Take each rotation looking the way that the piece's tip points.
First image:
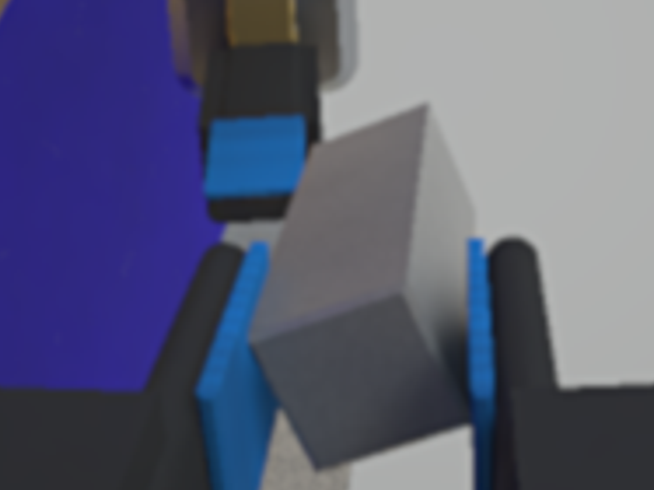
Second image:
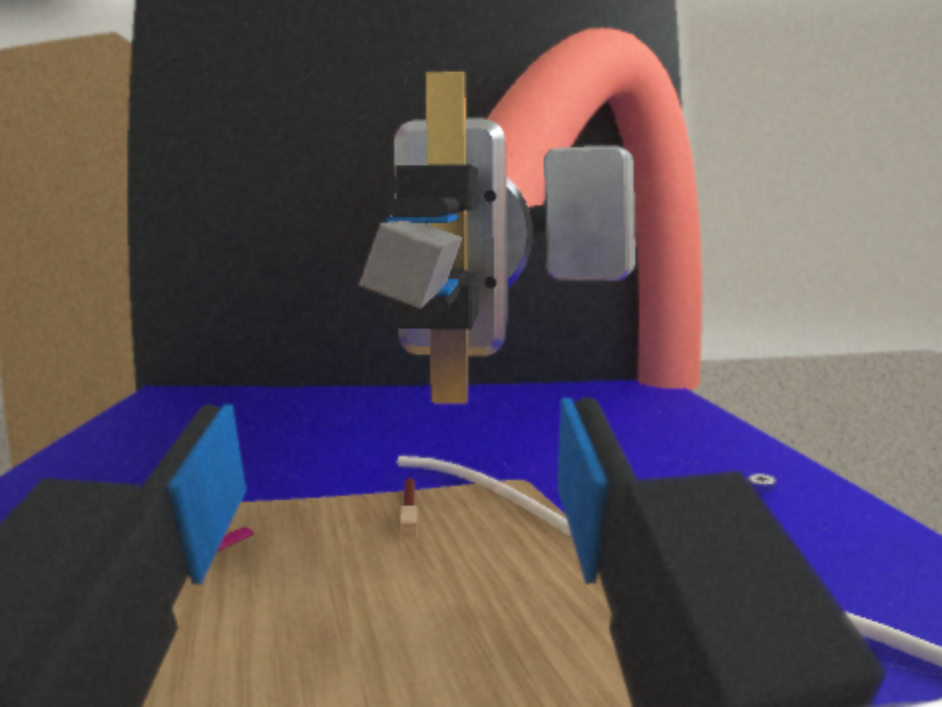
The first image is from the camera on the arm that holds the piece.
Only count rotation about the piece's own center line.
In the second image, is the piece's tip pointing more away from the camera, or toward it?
toward
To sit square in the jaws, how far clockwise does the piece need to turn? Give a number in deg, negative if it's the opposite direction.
+20
